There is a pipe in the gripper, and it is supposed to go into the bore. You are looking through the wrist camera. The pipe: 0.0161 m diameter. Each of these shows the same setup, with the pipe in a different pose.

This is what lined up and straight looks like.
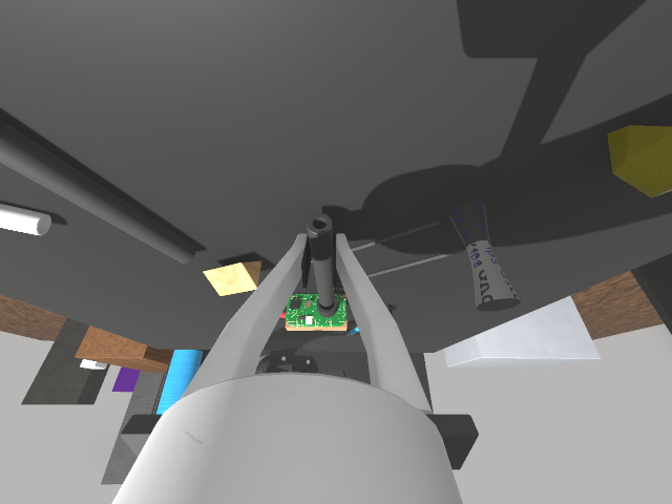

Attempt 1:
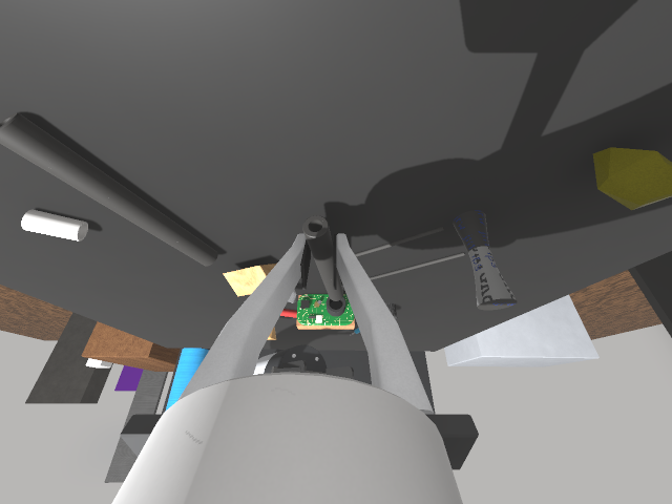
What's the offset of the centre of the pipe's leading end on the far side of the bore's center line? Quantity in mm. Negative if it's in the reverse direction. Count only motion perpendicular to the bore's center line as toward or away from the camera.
0

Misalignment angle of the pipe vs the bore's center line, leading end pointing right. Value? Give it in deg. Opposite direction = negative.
+5

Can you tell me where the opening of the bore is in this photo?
(335, 302)

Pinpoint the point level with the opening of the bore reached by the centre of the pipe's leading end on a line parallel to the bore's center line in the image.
(336, 302)

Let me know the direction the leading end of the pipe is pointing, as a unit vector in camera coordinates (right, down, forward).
[0.09, 0.45, 0.89]

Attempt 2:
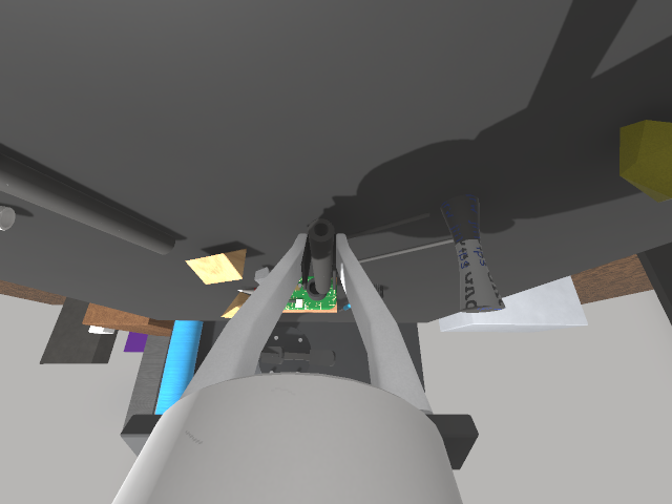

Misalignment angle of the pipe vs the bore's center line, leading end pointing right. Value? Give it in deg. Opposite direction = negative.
-2

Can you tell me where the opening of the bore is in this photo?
(316, 287)

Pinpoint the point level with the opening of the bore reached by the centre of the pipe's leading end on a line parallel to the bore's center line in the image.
(323, 287)

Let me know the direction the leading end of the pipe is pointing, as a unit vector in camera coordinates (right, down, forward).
[-0.04, 0.38, 0.92]

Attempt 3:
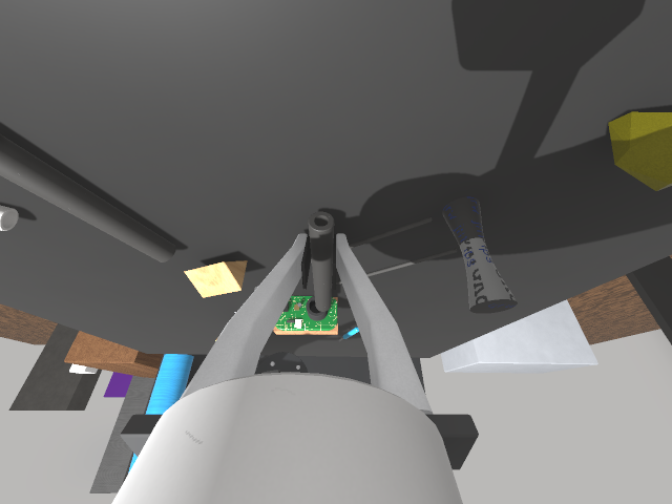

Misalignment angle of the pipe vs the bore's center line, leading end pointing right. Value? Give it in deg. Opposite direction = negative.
-2

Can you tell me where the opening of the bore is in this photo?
(316, 305)

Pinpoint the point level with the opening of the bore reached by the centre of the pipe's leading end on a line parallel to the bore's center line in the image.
(323, 305)

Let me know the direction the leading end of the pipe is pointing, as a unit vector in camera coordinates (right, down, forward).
[-0.03, 0.55, 0.83]
